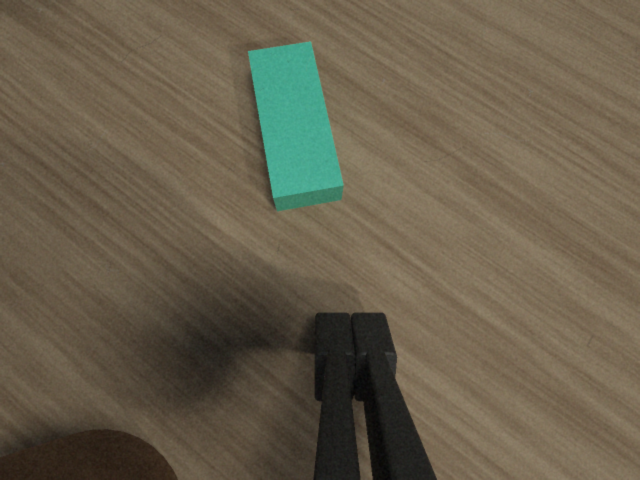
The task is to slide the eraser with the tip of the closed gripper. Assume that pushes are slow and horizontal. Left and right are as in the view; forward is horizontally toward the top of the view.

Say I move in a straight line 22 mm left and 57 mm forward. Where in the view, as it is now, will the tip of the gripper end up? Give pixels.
(284, 171)

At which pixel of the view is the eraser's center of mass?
(294, 125)

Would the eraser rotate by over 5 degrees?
Yes
